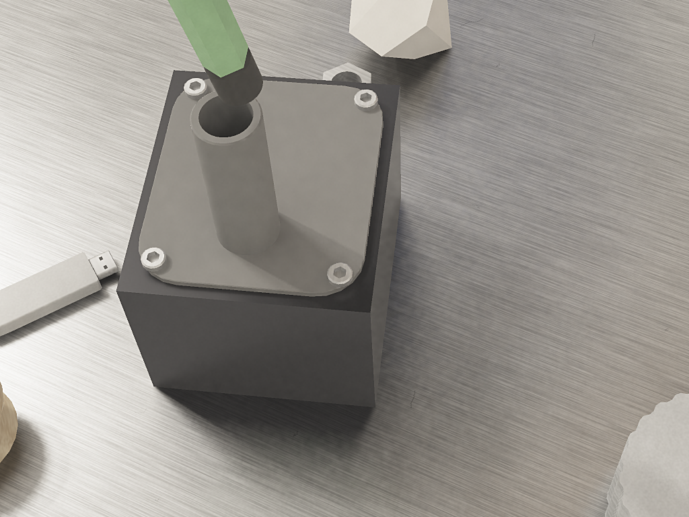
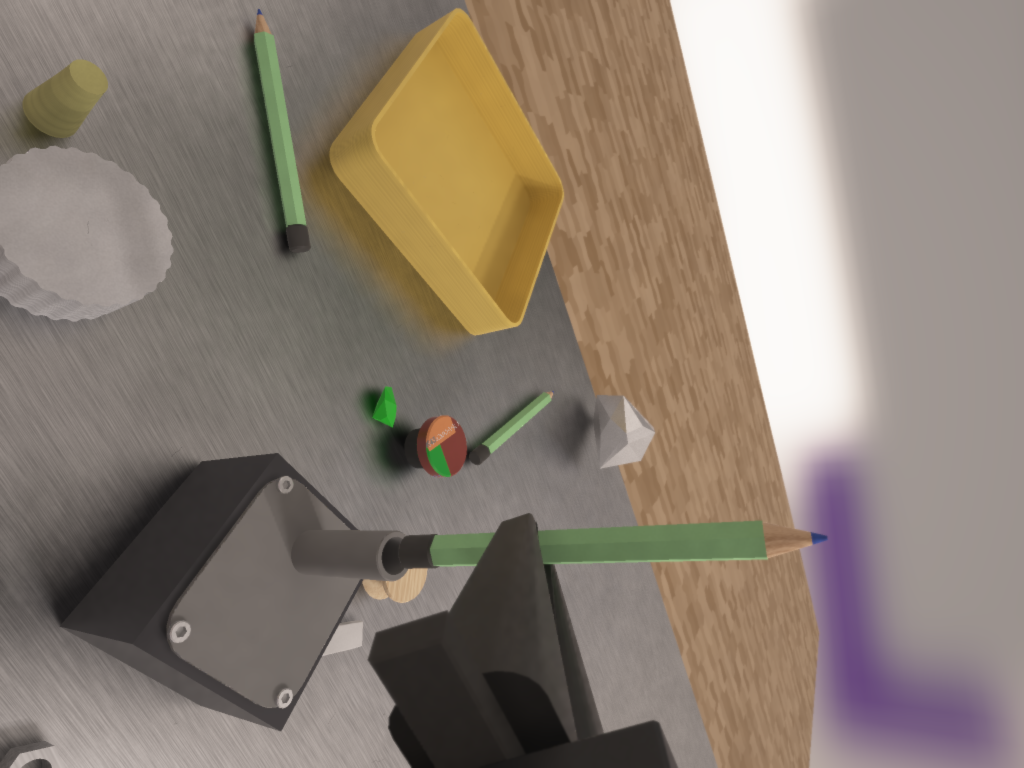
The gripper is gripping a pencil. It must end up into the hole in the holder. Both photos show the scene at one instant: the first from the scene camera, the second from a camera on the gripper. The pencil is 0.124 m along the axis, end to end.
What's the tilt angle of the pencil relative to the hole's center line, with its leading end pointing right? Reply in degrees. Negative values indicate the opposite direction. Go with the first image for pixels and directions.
10

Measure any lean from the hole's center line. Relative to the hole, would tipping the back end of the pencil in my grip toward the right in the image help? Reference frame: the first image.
Yes

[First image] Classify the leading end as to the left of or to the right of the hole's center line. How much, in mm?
4.5 mm right

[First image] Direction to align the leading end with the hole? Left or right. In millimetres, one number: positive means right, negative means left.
-4.5

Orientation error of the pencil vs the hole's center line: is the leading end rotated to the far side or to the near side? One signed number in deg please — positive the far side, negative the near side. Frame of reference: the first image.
6

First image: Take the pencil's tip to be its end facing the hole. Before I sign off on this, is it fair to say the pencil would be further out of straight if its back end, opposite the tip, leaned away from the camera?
No
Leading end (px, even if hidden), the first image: [241, 87]
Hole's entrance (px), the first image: [225, 115]
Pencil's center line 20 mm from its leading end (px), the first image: [215, 36]
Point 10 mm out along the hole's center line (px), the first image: [220, 87]
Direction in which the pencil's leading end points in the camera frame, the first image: [0.19, 0.41, 0.89]
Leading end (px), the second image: [405, 552]
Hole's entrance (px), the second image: [395, 555]
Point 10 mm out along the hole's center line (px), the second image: [416, 556]
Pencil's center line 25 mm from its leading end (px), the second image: [473, 549]
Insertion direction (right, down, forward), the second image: [-0.82, 0.13, 0.55]
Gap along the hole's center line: 8.9 mm
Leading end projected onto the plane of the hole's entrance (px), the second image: [386, 551]
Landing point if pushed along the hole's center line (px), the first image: [245, 113]

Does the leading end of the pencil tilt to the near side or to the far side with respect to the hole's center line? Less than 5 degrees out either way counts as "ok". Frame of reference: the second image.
Near side
